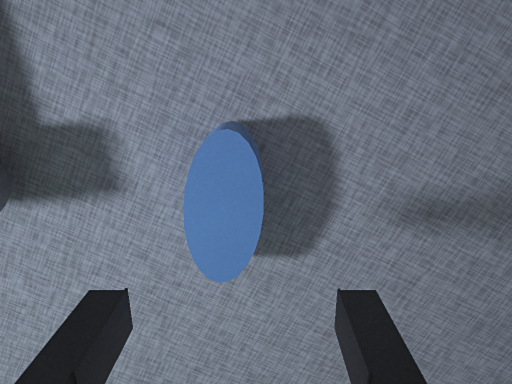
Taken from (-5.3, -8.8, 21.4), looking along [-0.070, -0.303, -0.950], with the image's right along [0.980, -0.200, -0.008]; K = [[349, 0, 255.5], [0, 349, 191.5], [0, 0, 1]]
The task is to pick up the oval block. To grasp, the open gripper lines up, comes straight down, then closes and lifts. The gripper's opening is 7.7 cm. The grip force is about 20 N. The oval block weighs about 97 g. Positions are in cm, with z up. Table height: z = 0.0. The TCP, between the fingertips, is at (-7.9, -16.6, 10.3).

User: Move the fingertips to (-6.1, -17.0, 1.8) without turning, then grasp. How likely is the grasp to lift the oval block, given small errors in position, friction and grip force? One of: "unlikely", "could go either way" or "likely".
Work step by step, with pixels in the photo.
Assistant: Open fingertips: (210, 219) and (337, 219)
Their height above the table: 1.8 cm
Way in: a finger hits the oval block at (204, 216).
Answer: unlikely

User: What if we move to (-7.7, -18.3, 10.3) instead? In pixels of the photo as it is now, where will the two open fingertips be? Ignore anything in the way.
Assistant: (148, 341) and (346, 342)

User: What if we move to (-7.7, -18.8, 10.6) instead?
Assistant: (151, 356) and (350, 357)

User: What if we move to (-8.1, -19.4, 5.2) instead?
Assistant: (175, 292) and (318, 292)

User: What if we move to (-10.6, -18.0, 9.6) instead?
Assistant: (84, 336) and (271, 337)

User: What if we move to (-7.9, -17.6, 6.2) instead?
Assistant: (165, 272) and (320, 272)

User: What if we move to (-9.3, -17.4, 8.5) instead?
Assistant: (120, 302) and (296, 302)
